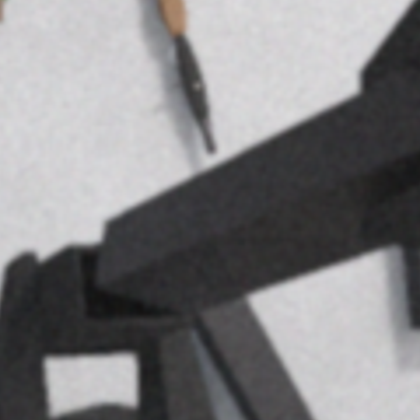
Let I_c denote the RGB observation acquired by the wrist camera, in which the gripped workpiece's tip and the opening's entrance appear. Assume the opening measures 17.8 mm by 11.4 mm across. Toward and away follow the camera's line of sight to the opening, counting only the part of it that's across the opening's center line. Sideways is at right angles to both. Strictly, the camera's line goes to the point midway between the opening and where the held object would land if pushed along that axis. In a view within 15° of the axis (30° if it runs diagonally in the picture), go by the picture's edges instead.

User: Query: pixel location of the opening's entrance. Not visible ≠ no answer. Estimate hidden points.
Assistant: (133, 283)
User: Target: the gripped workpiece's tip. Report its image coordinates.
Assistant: (145, 269)
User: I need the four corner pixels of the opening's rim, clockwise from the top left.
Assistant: (78, 250), (180, 248), (187, 316), (85, 320)
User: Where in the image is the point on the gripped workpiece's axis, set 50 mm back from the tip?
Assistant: (373, 174)
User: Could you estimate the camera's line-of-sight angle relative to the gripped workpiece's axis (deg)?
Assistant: 36 deg
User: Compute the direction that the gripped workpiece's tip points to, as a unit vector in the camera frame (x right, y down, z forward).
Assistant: [-0.43, 0.19, 0.88]
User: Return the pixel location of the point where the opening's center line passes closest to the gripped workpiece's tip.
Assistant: (157, 273)
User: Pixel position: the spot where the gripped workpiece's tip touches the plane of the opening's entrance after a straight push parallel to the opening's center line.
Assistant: (122, 280)
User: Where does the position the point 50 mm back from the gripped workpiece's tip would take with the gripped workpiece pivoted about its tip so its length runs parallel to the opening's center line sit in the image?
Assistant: (317, 187)
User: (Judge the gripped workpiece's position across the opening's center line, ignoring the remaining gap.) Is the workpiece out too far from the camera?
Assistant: No
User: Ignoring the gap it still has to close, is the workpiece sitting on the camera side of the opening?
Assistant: Yes
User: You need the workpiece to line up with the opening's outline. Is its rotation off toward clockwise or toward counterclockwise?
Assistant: It's off toward clockwise.
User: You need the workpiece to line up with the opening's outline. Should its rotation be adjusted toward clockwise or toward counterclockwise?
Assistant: It should be adjusted toward counterclockwise.
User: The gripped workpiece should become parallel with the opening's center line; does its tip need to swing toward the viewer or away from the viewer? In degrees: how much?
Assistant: Away, 10 deg
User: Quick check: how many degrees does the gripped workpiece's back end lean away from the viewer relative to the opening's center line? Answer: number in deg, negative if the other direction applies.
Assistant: 10
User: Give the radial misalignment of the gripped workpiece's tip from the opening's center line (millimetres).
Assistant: 2 mm
